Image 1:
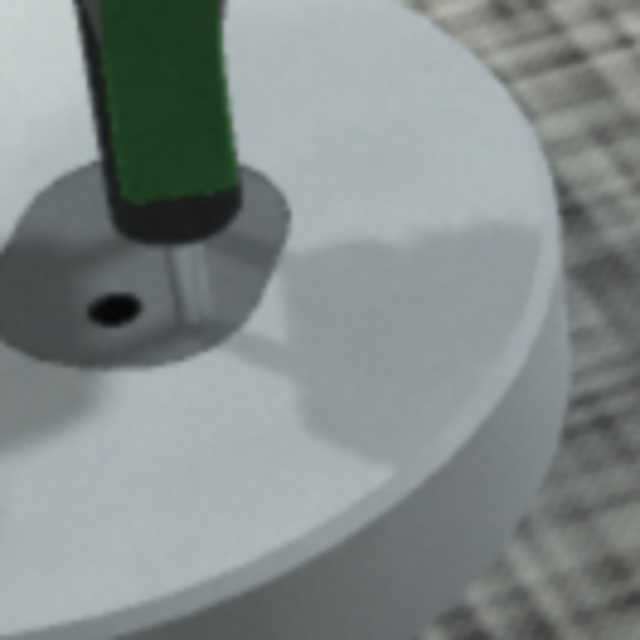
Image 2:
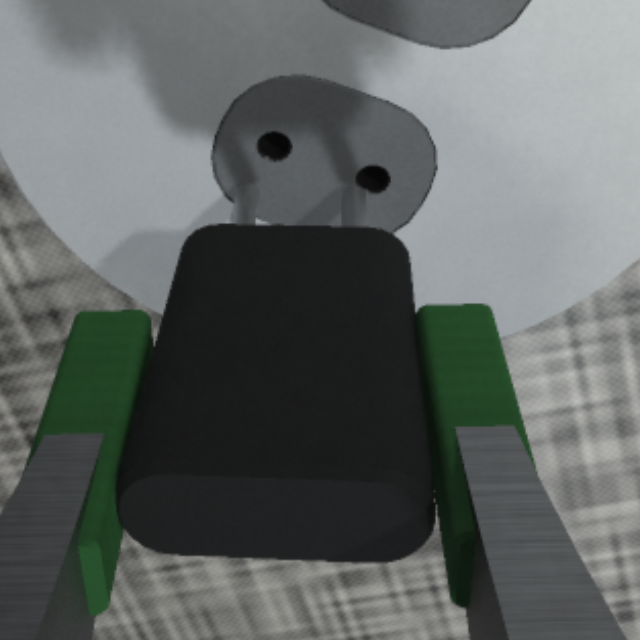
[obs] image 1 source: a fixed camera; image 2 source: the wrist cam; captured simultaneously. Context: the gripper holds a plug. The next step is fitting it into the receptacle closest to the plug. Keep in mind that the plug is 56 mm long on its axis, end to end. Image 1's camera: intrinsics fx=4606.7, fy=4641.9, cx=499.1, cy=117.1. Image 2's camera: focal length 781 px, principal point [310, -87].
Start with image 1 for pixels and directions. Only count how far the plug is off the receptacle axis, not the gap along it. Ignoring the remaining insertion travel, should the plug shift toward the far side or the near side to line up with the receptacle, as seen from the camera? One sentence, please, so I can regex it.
It should shift toward the far side.

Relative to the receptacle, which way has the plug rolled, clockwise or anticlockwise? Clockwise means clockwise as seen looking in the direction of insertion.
Anticlockwise

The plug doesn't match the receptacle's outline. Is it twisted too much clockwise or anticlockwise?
anticlockwise

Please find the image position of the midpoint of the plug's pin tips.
[184, 261]

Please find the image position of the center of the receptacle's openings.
[138, 258]

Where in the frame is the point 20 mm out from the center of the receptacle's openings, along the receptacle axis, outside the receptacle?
[117, 115]

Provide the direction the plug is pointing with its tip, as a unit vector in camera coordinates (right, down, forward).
[0.08, 0.79, 0.61]

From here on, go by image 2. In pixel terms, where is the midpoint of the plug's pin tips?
[301, 192]

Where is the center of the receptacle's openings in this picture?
[324, 163]

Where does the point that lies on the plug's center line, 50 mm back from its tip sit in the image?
[276, 469]

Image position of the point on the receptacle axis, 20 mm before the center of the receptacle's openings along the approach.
[324, 245]

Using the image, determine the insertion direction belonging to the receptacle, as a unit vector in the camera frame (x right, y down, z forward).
[0.01, -0.33, 0.94]

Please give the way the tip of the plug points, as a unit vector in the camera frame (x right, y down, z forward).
[0.05, -0.32, 0.95]

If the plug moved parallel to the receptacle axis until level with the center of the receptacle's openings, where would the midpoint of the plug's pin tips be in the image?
[301, 186]

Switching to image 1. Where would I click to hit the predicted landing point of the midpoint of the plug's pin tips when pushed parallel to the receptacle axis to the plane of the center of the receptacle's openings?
[185, 273]
